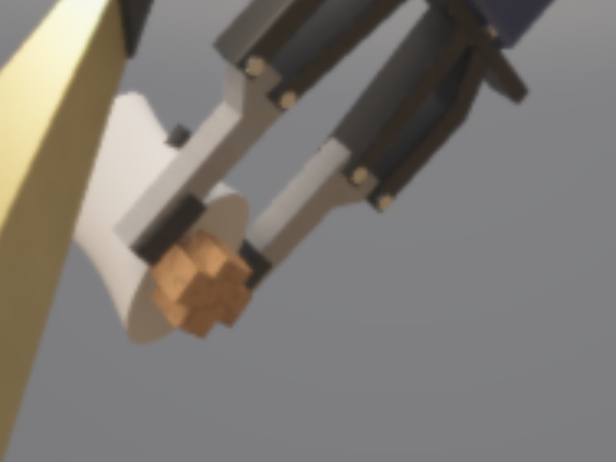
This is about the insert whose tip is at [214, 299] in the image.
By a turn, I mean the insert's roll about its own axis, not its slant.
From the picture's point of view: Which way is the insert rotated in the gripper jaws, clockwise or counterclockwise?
counterclockwise
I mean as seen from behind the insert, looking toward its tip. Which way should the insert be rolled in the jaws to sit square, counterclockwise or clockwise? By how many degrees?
9° counterclockwise
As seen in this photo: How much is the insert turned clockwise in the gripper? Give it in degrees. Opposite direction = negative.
-9
